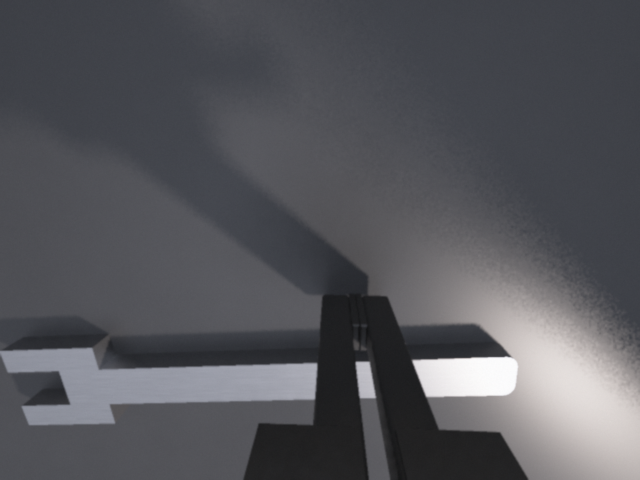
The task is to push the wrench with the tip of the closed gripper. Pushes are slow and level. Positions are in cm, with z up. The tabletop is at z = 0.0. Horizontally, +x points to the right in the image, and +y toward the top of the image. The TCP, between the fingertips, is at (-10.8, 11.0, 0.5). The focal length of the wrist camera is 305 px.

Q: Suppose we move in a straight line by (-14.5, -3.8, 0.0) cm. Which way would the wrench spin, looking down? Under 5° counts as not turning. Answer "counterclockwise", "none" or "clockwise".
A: counterclockwise

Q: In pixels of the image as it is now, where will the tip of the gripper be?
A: (35, 372)

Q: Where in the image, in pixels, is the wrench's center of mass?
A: (234, 375)

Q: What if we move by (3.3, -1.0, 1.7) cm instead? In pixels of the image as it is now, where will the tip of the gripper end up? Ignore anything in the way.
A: (448, 354)

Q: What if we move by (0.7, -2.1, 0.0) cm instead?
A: (369, 348)

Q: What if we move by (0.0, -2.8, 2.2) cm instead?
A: (356, 401)

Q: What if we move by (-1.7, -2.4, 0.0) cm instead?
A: (312, 353)
